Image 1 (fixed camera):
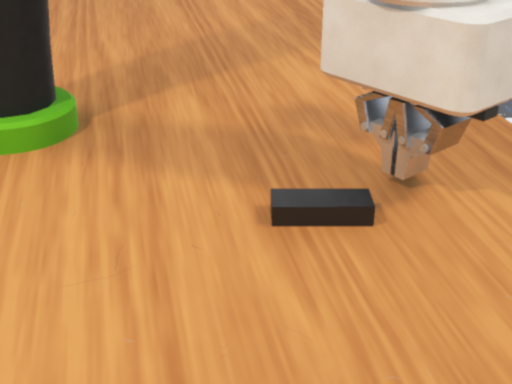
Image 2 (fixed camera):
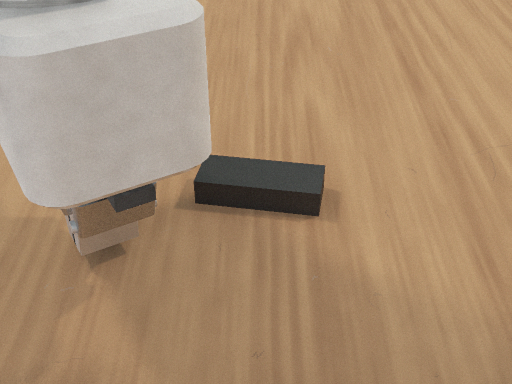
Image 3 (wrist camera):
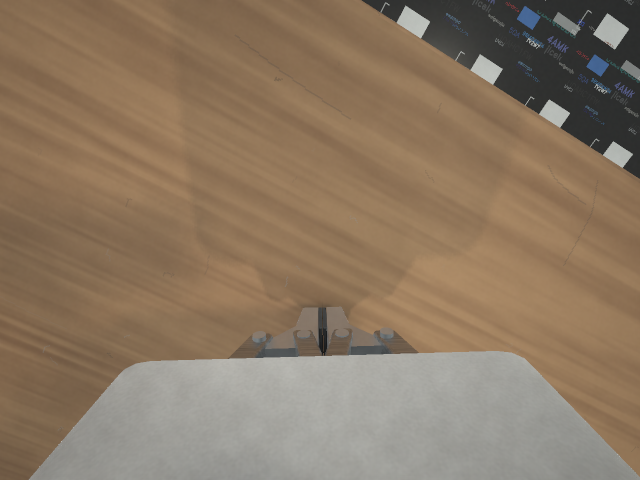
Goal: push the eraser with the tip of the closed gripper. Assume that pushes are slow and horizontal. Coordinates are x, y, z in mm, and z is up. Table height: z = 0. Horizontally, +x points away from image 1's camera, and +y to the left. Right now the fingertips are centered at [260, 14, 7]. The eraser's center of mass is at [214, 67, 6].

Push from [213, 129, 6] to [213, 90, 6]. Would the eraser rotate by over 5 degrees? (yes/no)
no
